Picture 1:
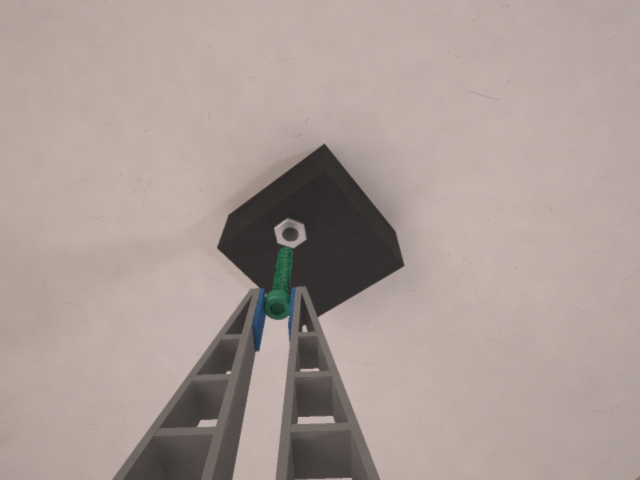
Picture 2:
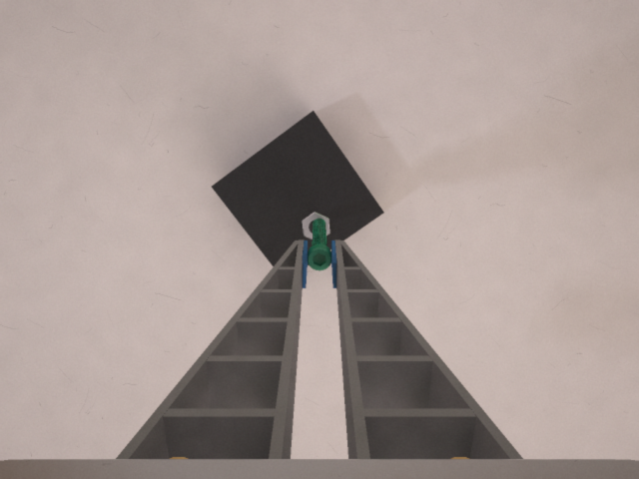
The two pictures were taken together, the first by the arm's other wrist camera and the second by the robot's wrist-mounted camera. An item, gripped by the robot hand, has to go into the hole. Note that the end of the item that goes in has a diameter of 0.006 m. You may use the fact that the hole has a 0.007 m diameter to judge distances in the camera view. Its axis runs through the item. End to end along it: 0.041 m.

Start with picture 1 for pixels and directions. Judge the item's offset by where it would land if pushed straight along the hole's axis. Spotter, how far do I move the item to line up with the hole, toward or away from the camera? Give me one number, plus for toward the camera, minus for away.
+3.5 mm
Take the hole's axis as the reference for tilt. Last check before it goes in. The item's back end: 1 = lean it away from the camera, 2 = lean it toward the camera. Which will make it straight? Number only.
1
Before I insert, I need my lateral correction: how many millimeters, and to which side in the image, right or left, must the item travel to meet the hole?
0.9 mm, right
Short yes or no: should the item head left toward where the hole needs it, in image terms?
No
